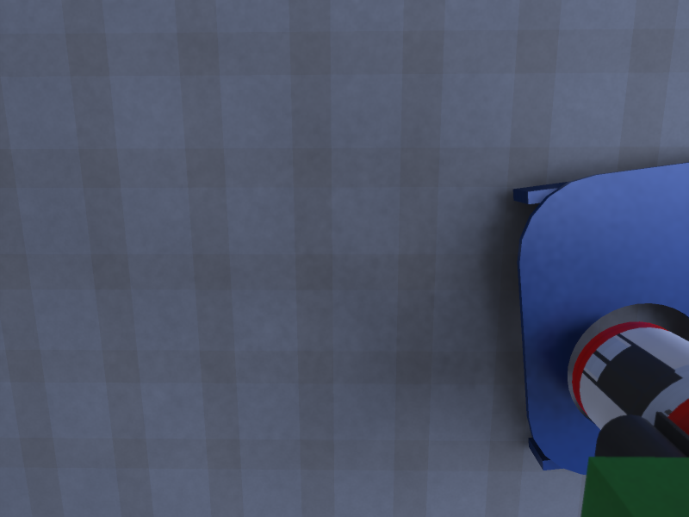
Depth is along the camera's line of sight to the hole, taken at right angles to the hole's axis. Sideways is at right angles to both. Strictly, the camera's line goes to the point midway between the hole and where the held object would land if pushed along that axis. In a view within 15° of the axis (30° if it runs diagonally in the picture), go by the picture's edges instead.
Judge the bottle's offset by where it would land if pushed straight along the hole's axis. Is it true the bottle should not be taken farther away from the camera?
No
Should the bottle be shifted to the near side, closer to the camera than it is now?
No
